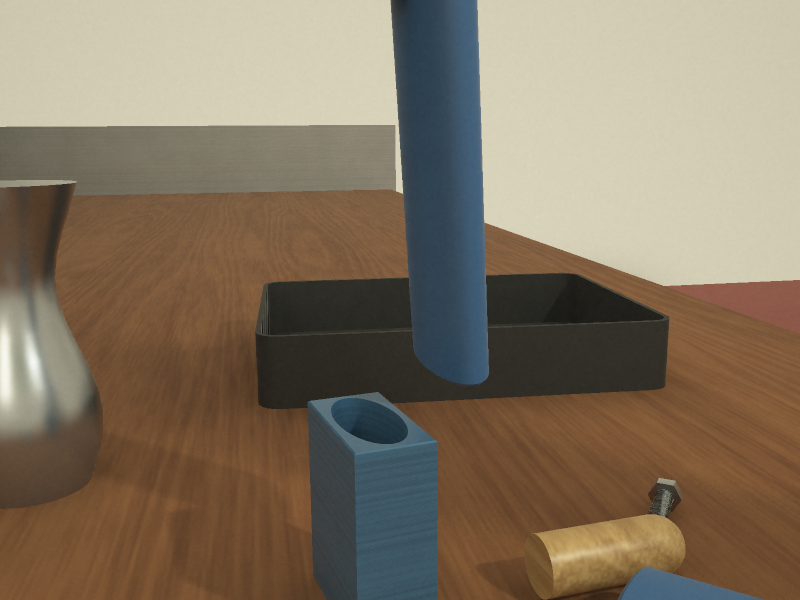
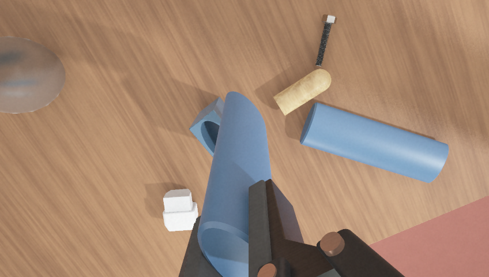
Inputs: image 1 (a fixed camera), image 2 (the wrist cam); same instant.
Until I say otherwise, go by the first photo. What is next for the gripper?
Swing the held part's tail end 3.3 degrees right and 8.5 degrees away from the camera, pivoting on its tip. Turn it 2.1 degrees counterclockwise, as seen from its tail end. Move the held part 21.5 mm left and 16.1 mm toward the camera. Then slide it straight in.
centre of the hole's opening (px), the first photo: x=368, y=419
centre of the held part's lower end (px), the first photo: x=449, y=361
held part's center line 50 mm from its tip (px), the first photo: x=440, y=179
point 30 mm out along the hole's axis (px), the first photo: x=366, y=303
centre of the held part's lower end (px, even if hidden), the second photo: x=246, y=114
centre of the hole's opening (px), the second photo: x=220, y=143
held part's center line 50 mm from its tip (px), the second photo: x=245, y=154
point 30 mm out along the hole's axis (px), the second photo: x=217, y=159
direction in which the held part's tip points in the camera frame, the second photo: [0.00, -0.43, 0.90]
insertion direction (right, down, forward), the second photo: [-0.01, -0.29, 0.96]
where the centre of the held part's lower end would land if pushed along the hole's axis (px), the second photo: x=246, y=111
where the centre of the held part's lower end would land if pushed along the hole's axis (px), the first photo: x=449, y=398
